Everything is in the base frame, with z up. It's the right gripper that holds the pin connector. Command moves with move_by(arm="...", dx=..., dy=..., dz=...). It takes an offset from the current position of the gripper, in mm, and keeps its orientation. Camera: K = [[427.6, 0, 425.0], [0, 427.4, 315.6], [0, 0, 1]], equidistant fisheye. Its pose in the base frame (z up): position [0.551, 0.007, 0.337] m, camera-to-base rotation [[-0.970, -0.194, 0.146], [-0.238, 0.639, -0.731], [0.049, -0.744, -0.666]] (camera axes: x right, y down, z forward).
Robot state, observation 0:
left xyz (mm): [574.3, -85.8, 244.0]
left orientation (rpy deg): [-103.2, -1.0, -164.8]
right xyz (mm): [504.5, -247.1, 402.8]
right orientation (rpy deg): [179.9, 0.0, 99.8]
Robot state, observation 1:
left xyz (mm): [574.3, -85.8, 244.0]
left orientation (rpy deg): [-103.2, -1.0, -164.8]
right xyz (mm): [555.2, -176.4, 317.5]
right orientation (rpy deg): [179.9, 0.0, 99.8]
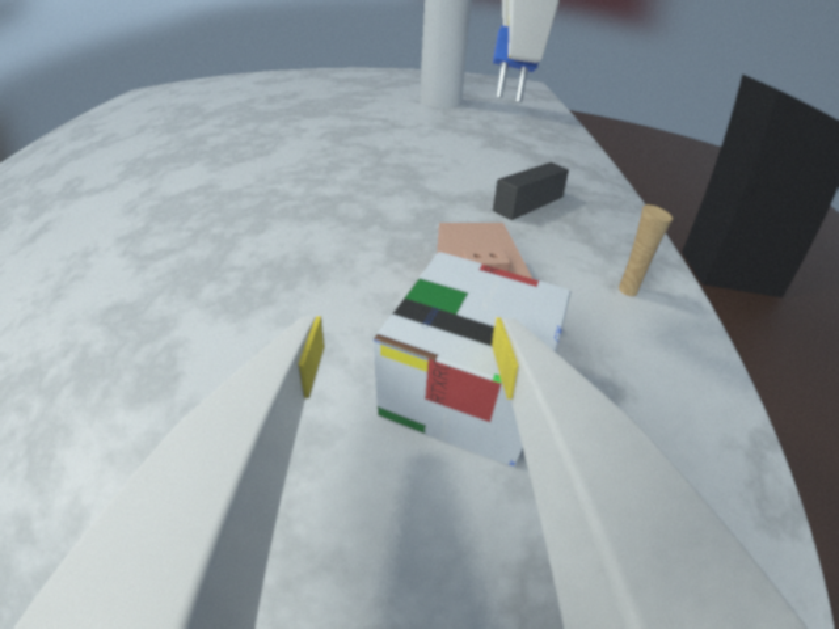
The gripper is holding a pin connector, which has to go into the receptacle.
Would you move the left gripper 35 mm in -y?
move_by(arm="left", dx=0.0, dy=-35.0, dz=0.0)

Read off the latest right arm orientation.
[179.9, 0.0, 99.8]

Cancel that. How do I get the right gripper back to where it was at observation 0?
move_by(arm="right", dx=-50.7, dy=-70.7, dz=85.3)
